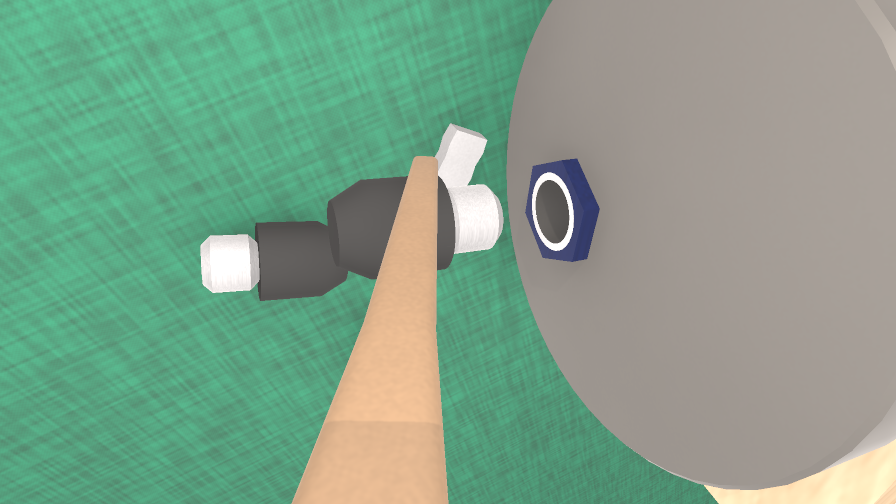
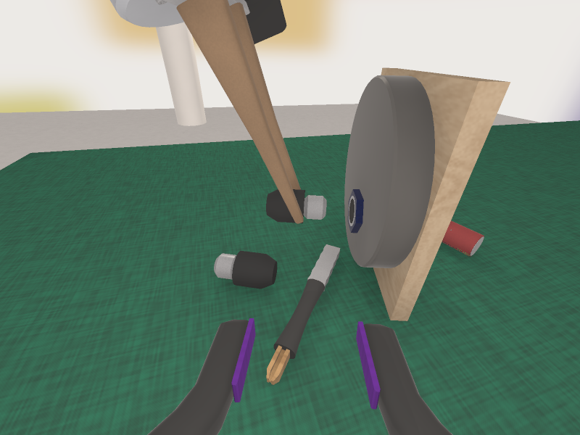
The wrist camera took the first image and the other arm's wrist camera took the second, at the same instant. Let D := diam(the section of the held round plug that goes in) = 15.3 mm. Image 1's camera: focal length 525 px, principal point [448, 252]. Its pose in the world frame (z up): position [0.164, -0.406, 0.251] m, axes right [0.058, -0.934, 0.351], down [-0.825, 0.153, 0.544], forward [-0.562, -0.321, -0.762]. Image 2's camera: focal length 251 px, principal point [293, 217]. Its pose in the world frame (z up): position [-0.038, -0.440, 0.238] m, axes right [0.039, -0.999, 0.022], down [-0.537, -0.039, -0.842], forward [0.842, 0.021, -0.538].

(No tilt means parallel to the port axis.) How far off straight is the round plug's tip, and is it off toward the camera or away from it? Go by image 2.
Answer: 2°, toward the camera

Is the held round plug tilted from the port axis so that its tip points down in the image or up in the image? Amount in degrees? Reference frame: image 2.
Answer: Down, 1 deg

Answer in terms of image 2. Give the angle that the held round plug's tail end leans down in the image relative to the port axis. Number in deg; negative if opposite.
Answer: -1

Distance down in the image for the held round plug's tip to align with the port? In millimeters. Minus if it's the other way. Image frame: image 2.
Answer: 1.3

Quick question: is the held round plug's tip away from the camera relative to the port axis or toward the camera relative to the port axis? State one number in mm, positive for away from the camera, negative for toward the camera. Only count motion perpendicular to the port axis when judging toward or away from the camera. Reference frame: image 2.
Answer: 1.2
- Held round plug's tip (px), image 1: [492, 216]
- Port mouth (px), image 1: [551, 211]
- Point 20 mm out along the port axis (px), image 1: [478, 222]
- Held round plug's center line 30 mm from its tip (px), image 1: [368, 229]
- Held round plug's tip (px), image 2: [325, 208]
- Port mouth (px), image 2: [351, 211]
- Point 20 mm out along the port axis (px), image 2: [320, 209]
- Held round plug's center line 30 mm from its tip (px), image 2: [279, 205]
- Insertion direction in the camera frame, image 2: [1.00, 0.04, -0.02]
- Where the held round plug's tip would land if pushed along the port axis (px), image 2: [351, 209]
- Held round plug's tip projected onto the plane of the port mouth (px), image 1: [553, 207]

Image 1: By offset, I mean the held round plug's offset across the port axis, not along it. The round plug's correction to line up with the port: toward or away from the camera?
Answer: Away

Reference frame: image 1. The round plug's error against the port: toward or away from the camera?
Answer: Toward
